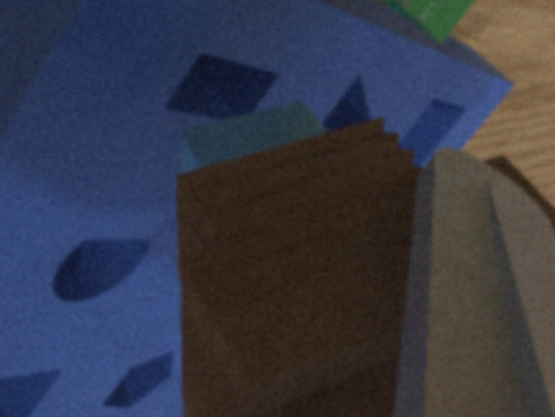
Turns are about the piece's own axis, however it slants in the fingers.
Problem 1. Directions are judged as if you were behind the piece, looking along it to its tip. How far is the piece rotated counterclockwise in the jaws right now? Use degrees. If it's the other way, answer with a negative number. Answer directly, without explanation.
+30

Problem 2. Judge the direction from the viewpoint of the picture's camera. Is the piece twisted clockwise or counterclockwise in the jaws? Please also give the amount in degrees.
30 degrees counterclockwise
